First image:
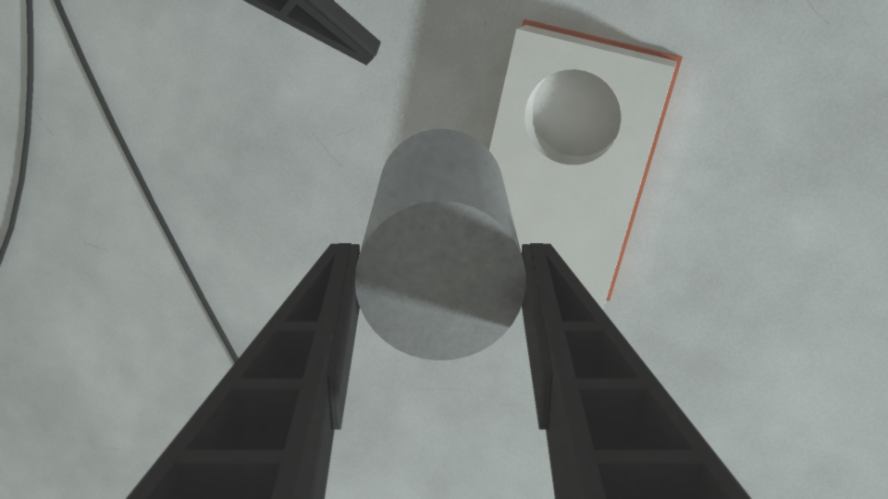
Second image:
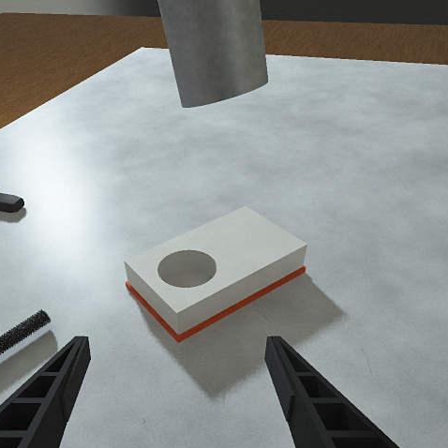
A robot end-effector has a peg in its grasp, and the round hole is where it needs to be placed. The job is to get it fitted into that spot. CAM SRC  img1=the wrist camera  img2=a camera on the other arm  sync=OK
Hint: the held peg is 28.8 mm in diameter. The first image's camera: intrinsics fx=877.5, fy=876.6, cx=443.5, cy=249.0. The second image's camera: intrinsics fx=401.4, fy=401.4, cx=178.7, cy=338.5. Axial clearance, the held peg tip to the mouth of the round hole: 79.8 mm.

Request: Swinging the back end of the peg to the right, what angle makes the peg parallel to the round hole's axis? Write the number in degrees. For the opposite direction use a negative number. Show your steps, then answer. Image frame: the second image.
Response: Tip at (224, 93)
20 mm back along its center line: (211, 18)
If it were straight, that would be at (225, 17)
The difference has a component of 13.8 px to the left
At about 3.39 px/mm, that's 13.8 / 3.39 = 4.1 mm
Its back end leans asin(4.1 / 20) = 12° that way, so its tip points to the right
Answer: 12
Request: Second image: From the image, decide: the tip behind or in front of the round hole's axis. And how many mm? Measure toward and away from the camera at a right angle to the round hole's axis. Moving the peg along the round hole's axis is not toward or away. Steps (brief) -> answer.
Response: The second image: tip at (224, 93), round hole at (187, 267)
The first image: tip at (441, 190), round hole at (572, 118)
Let g be the gap along the axis, d the offset away from the second image's camera, and s the offset to the right in the second image
s ≈ 15.9 mm
In the second image it looks 55.8 mm out along the axis: 0.78 g + 0.62 d - 0.03 s = 55.8
In the first image it looks -12.4 mm across the axis (right is positive): 0.98 d - 0.18 s = -12.4
Solving: g = 79.9 mm, d = -9.7 mm
Answer: in front, 9.7 mm
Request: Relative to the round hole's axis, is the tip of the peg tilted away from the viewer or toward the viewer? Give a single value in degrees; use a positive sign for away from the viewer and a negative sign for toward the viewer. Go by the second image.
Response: -11
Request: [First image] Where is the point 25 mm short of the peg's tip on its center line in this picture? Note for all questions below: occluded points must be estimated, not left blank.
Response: (441, 222)
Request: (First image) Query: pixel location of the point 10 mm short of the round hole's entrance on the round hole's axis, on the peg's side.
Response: (567, 124)
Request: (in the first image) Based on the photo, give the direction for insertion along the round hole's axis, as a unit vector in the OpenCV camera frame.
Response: [0.28, -0.31, 0.91]
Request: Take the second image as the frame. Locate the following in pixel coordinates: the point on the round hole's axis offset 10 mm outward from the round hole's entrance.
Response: (186, 251)
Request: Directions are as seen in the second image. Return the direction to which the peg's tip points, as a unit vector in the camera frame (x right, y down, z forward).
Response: [0.26, 0.77, 0.58]
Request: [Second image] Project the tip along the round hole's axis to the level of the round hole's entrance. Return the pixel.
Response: (220, 279)
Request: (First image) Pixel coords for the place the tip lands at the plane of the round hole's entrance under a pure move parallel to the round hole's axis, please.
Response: (513, 126)
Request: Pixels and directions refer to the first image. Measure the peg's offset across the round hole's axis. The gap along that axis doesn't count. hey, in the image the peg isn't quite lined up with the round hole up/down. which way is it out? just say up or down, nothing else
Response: down
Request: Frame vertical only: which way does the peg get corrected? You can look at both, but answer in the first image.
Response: Toward the top
